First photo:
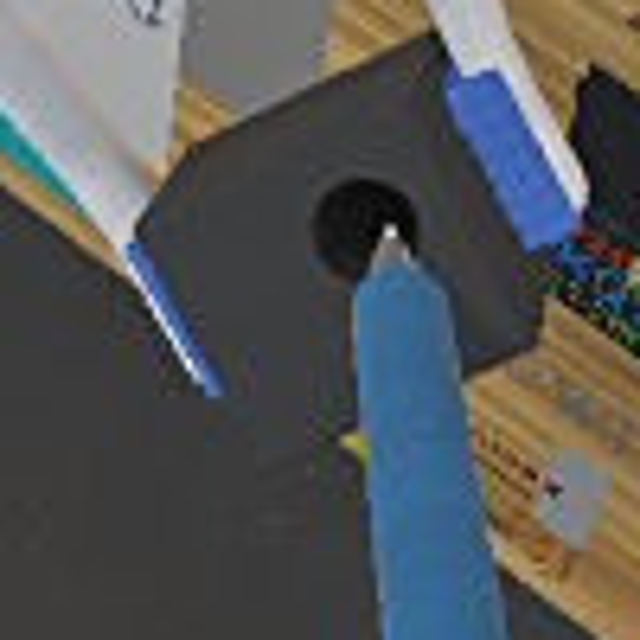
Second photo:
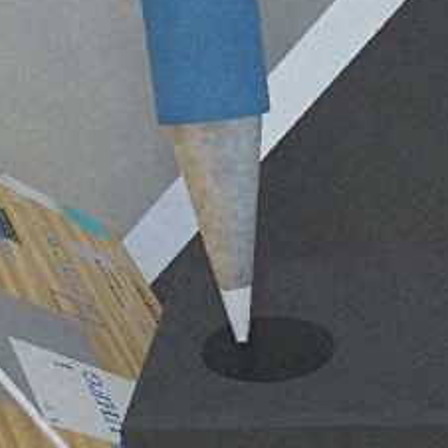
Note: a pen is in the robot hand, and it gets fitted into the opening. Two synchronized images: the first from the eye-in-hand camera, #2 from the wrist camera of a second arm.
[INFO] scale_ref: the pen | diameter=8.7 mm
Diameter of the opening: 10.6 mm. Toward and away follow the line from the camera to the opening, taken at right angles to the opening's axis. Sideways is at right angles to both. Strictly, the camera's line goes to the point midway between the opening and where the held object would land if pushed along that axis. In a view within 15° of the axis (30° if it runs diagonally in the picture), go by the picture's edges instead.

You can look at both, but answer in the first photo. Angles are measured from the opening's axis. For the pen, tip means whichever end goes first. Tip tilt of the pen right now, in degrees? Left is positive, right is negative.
+11°
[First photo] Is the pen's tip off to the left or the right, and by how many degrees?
The left, 11°
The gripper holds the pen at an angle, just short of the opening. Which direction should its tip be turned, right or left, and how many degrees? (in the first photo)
Right, 11 degrees
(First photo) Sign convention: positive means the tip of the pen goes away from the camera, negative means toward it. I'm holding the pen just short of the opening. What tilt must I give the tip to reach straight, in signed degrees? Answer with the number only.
4
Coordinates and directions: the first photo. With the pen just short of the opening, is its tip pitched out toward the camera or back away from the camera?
Out toward the camera
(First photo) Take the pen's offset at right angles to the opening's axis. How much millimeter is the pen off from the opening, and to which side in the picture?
2.0 mm to the right
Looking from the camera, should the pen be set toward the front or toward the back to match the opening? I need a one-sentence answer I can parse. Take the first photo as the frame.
It should be set toward the back.
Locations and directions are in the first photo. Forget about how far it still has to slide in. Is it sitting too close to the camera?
Yes
